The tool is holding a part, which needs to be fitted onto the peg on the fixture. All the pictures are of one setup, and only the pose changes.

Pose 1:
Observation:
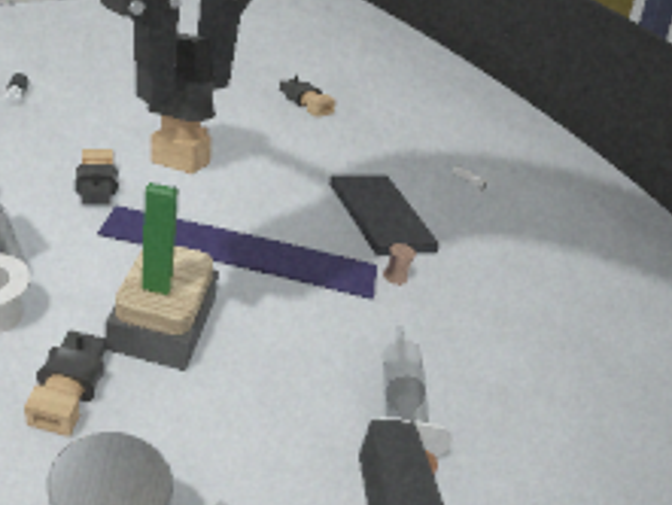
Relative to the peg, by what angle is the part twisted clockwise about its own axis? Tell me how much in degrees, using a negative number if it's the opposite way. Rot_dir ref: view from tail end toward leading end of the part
+19
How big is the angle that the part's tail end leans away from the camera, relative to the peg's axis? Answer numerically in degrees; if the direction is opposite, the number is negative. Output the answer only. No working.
+7
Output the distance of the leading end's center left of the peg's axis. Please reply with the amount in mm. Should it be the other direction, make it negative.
-6.8
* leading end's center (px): (180,163)
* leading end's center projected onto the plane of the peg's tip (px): (178,190)

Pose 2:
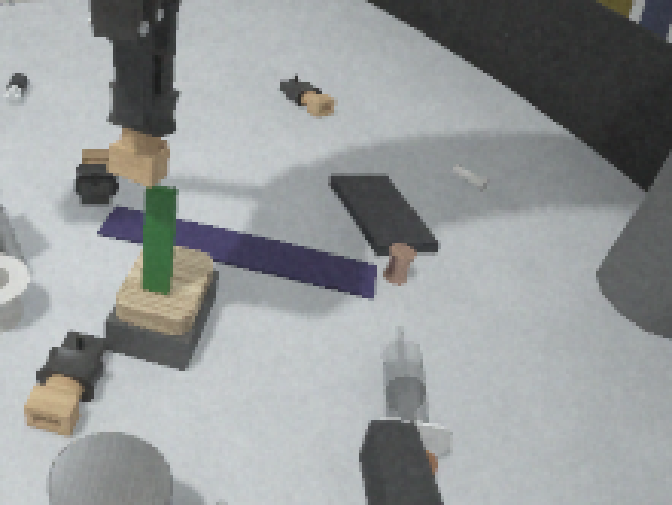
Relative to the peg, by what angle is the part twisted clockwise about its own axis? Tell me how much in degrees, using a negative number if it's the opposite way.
+14
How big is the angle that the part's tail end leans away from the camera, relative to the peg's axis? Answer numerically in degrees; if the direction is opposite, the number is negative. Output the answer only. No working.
+5
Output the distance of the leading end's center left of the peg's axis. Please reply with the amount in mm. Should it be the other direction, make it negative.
+9.9
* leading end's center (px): (137,174)
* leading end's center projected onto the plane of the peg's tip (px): (137,191)

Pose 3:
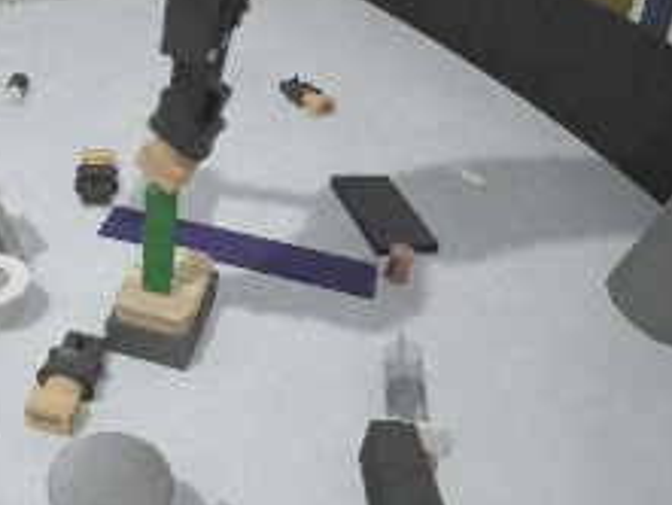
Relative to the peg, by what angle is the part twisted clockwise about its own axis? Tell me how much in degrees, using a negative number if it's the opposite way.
+18
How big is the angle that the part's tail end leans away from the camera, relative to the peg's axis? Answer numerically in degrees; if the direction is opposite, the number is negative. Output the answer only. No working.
-14
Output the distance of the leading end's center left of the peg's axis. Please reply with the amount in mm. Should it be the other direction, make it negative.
+0.6
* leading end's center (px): (161,173)
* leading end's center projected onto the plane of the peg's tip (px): (160,184)

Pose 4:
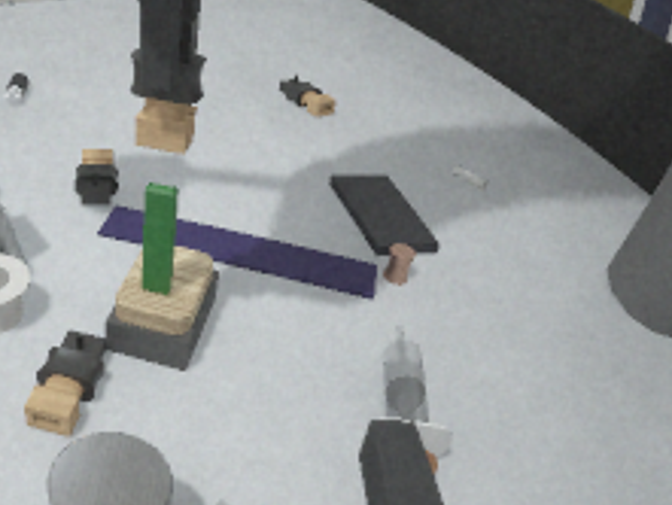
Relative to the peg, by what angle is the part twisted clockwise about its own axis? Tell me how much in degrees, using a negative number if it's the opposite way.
0
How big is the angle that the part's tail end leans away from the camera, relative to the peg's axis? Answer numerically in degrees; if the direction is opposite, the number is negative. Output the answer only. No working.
0
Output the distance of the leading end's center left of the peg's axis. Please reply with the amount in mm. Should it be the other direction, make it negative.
0.0
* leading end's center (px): (164,142)
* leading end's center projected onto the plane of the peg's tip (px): (162,186)

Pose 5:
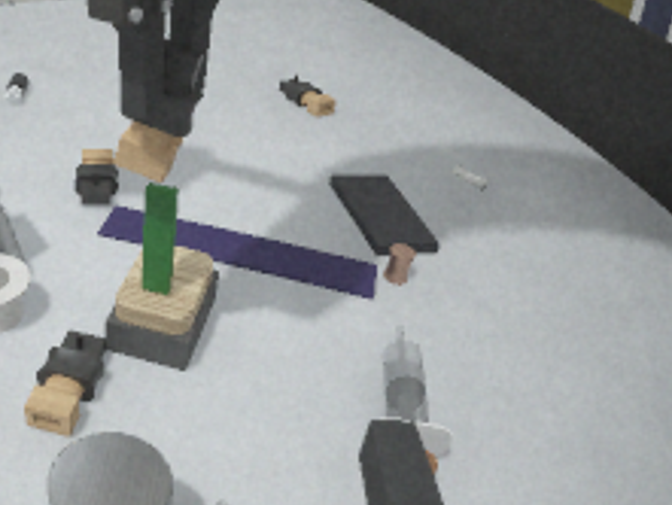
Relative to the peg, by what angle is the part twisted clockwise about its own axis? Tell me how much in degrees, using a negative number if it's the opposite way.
0
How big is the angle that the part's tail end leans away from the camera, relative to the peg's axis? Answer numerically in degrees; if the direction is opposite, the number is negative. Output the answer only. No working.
-3
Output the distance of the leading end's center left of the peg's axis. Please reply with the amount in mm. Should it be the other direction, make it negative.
+7.9
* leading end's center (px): (142,166)
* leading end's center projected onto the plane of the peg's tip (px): (141,197)

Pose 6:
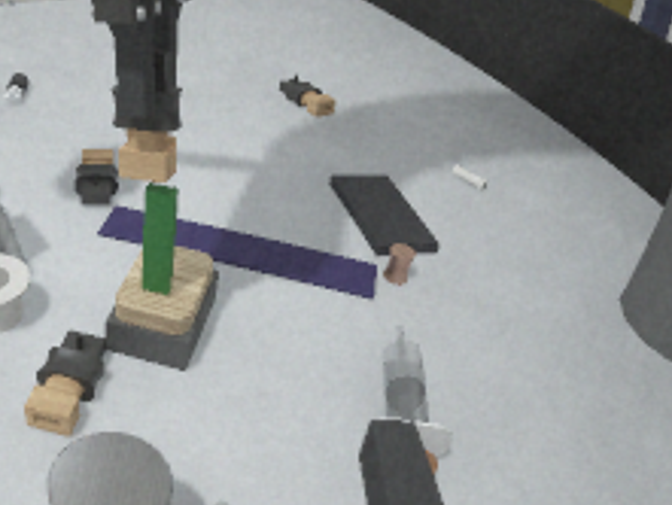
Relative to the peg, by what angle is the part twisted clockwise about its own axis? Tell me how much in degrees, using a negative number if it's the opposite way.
+2
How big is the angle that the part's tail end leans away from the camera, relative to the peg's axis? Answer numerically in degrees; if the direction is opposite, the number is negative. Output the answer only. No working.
+8
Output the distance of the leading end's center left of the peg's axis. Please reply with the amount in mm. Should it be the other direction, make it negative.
+5.9
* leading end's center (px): (148,174)
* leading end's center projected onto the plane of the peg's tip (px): (147,183)

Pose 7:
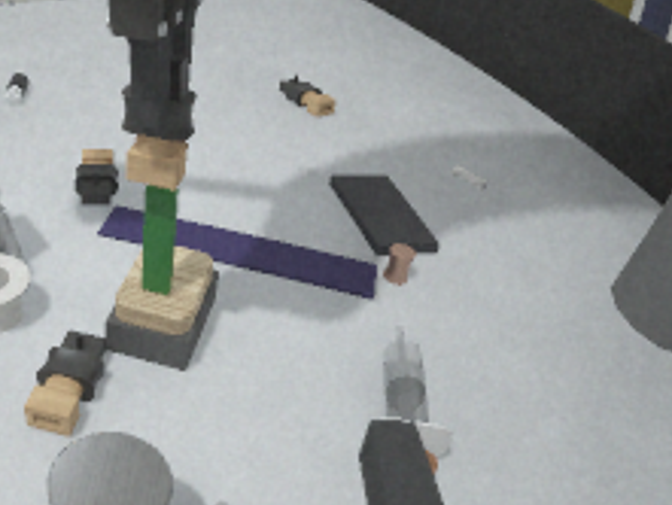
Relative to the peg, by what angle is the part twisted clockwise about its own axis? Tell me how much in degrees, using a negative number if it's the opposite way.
+1
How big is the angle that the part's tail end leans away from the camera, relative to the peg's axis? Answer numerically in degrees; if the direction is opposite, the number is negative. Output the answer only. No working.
0
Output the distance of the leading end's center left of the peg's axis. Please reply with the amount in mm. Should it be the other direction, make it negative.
+2.5
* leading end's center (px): (156,177)
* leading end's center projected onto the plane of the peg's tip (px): (155,194)
